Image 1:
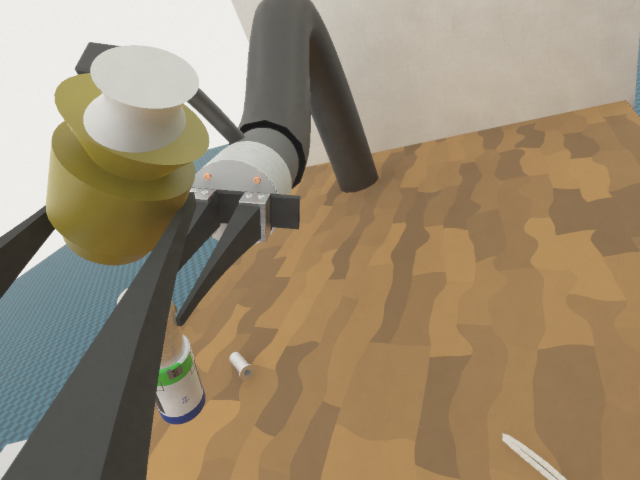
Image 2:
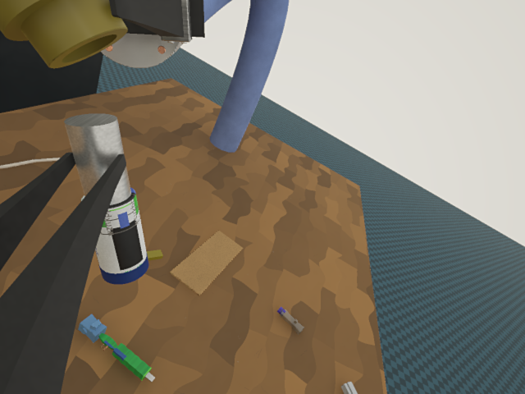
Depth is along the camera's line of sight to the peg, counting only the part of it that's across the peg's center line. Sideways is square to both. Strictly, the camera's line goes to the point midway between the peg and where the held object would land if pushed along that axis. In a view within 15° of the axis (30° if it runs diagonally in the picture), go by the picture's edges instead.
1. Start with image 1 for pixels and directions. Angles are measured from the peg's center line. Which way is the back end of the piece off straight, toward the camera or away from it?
Toward the camera, by 20°.
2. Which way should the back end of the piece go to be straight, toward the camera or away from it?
Away from the camera, by 20°.
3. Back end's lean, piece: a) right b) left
a
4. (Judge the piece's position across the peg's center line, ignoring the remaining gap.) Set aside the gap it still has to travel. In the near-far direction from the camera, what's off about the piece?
It's too far from the camera.
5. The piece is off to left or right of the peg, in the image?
Left
